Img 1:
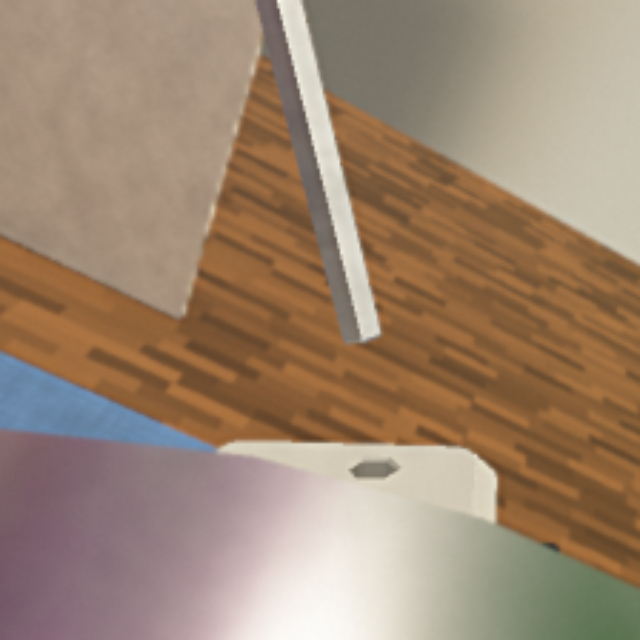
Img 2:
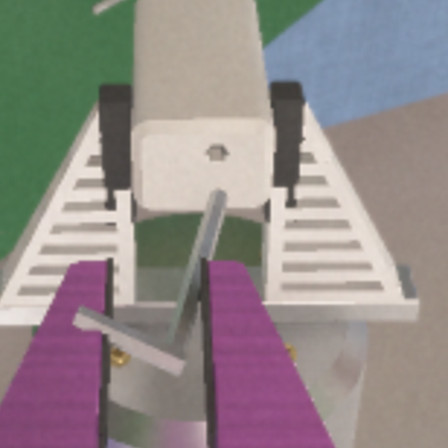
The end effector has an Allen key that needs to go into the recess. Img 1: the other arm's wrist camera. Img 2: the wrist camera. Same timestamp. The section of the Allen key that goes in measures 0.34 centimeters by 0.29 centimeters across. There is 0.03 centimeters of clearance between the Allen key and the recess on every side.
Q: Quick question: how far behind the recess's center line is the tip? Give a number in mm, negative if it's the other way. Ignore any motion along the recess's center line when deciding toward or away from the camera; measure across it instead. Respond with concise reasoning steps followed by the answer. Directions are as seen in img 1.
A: Img 1: tip at (363, 338), recess at (372, 467)
Img 2: tip at (219, 195), recess at (217, 153)
Let g be the gap along the axis, d the offset away from img 1's camera, and s the offset to the right in img 1
s ≈ -0.2 mm
In img 1 it looks 9.7 mm out along the axis: 0.9 g + 0.44 d = 9.7
In img 2 it looks 7.1 mm out along the axis: 0.62 g - 0.78 d - 0.04 s = 7.1
Solving: g = 11.0 mm, d = -0.4 mm
=> -0.4
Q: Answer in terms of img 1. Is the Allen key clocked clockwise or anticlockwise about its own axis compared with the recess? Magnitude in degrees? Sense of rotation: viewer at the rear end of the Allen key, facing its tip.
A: Can't tell exactly from this view: probably between 44° clockwise and 13° clockwise. A closer look or another angle would help.
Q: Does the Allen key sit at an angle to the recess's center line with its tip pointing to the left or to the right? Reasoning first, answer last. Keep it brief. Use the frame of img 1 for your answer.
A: Tip at (363, 338)
20 mm back along its center line: (287, 36)
If it were straight, that would be at (344, 31)
The difference has a component of 58.2 px to the left
At about 15.4 px/mm, that's 58.2 / 15.4 = 3.8 mm
Its rear end leans asin(3.8 / 20) = 11° that way, so its tip points to the right
=> right
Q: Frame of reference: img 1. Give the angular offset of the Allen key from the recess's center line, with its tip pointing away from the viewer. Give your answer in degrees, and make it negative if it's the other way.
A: -9
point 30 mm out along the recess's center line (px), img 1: (347, 49)
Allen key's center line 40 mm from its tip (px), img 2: (173, 354)
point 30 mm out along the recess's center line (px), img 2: (226, 273)
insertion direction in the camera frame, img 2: [0.00, -0.62, 0.78]
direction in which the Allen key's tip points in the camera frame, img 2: [0.21, -0.51, 0.83]
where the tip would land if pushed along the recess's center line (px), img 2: (216, 155)
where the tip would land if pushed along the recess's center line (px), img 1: (371, 469)
